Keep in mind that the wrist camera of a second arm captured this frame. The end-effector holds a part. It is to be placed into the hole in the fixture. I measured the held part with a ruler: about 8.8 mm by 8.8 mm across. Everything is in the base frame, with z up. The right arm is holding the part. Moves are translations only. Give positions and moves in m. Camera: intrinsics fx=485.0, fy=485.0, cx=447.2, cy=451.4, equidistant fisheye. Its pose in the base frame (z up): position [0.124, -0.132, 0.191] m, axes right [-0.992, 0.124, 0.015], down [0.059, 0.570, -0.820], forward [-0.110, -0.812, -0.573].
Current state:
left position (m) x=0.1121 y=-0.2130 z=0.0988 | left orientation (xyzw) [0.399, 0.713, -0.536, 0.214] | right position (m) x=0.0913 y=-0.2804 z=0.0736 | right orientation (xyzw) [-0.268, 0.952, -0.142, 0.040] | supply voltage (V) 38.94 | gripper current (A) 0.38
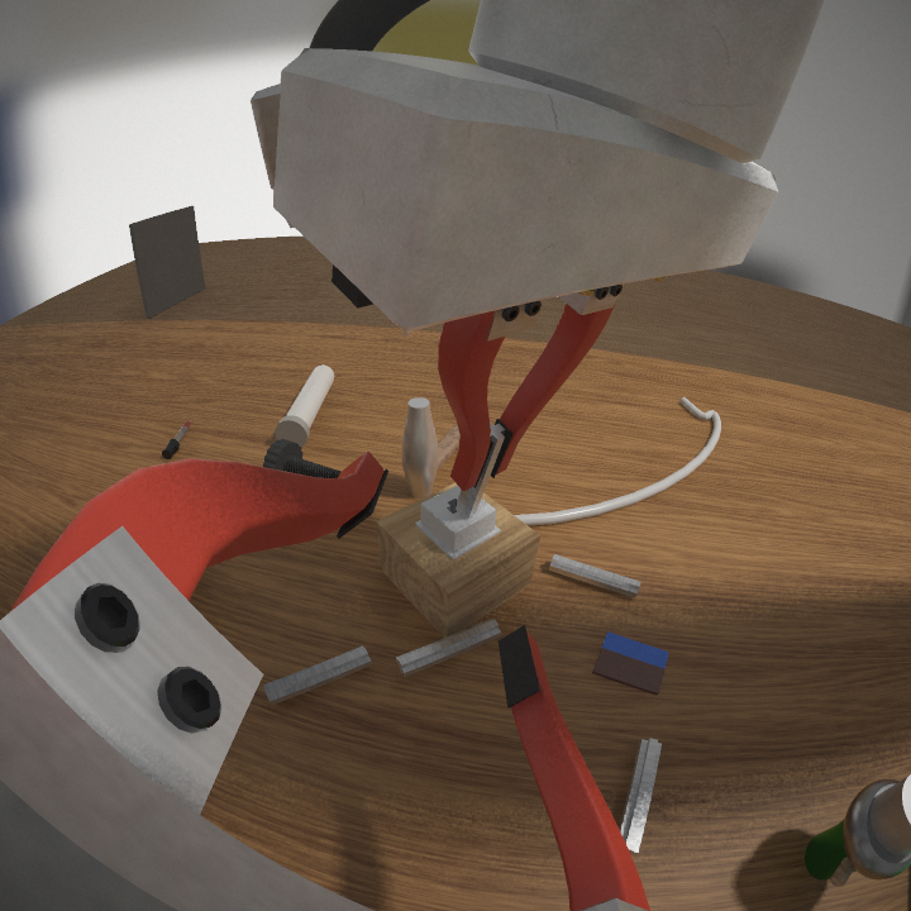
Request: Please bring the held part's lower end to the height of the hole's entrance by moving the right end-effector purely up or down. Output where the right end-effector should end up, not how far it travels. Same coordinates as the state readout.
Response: x=0.0913 y=-0.2804 z=0.0710
